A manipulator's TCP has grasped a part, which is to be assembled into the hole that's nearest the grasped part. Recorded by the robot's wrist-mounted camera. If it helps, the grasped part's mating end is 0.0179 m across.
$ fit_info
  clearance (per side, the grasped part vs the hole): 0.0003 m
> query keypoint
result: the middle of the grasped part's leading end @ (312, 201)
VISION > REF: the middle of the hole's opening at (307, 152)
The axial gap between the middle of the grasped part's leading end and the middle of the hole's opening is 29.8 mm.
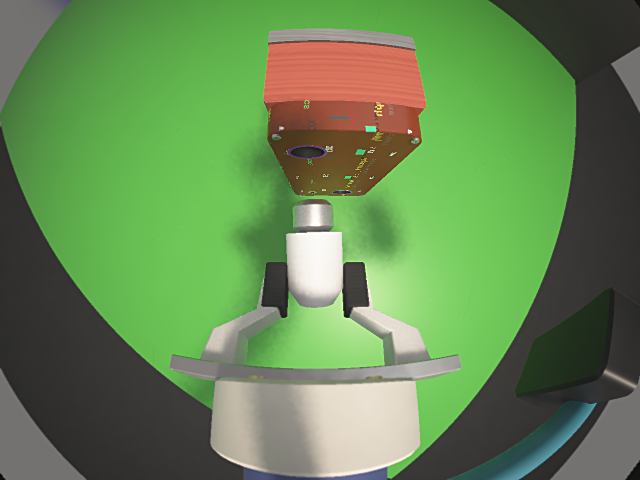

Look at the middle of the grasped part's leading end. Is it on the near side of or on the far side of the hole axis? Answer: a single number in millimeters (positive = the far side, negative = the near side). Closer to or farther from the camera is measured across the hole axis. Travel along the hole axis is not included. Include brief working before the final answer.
Tip at (312, 201), hole at (307, 152)
Gap along the axis ≈ 29.8 mm
Pushed straight in, it lands at (312, 137)
Its miss has a component of 14.7 px to the near side
Scale that way ≈ 0.71 px/mm
Offset = 14.7 / 0.71 = 20.7 mm
So: -20.7

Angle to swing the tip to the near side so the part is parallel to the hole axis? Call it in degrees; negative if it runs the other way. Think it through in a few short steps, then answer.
If it were straight, the part would be seen about 82° from end-on
It's seen about 81° from end-on
Its rear end leans 82 - 81 = 1° to the near side, so its tip points to the far side
So: 1

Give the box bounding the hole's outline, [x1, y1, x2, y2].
[290, 146, 324, 157]

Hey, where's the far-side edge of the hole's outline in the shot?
(307, 157)

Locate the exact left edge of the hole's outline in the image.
(290, 152)

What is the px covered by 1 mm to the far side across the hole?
0.6

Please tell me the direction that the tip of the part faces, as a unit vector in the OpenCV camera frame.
[-0.03, -1.00, 0.01]

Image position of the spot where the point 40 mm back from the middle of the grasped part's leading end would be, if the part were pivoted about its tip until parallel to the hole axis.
(312, 292)
